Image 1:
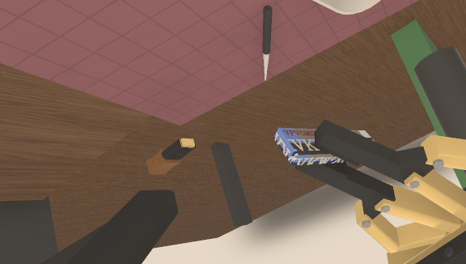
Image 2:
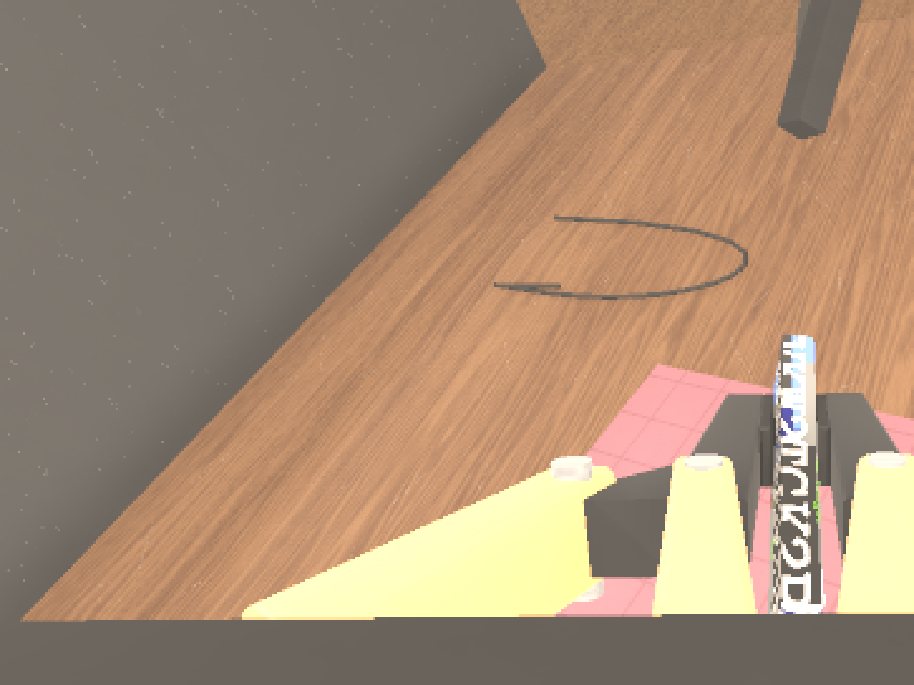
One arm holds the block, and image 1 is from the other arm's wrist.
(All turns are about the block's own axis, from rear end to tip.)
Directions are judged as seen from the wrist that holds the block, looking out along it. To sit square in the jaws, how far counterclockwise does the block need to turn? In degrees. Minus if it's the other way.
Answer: 8.6
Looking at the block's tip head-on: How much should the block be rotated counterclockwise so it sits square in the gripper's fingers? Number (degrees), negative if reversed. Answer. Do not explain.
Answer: -8.6
